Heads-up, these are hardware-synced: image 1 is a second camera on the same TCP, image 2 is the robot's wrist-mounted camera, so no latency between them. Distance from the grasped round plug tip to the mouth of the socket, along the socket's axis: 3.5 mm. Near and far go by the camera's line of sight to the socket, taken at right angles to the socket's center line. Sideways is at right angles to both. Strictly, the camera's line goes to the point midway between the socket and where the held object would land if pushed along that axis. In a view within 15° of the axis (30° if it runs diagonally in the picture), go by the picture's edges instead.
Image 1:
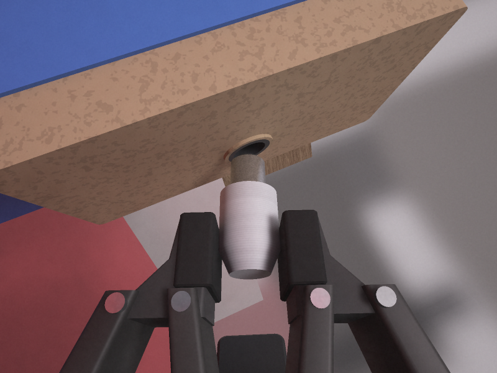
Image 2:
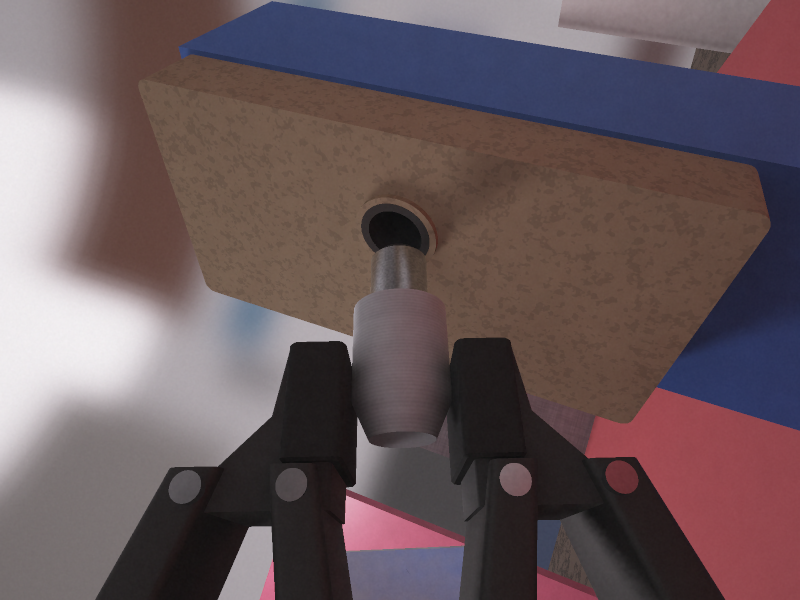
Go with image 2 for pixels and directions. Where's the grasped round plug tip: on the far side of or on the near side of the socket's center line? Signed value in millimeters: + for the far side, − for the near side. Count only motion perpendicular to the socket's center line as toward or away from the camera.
+1.0
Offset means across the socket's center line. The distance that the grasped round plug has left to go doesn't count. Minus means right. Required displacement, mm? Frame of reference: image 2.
2.9 mm
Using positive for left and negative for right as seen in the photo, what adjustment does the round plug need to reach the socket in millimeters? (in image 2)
+2.9 mm
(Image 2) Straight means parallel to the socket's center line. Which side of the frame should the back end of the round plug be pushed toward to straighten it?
Left
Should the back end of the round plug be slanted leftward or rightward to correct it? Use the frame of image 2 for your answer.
It should be slanted leftward.
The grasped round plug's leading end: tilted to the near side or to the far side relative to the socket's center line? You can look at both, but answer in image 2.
near side
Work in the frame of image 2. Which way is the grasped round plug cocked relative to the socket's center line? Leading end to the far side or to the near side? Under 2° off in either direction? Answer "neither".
near side
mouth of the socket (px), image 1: (249, 151)
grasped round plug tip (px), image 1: (247, 160)
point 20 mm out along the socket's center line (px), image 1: (272, 201)
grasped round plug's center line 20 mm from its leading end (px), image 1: (248, 212)
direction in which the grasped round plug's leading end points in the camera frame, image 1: [-0.02, -0.87, 0.49]
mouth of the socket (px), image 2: (394, 235)
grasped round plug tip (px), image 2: (398, 254)
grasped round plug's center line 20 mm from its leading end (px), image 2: (400, 338)
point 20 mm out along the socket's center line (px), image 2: (356, 295)
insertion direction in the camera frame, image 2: [0.36, -0.66, 0.66]
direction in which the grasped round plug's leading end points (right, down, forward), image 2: [-0.02, -0.87, 0.49]
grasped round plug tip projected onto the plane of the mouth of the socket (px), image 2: (404, 245)
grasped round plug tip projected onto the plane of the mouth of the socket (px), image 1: (243, 151)
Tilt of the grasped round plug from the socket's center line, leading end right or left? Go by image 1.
right
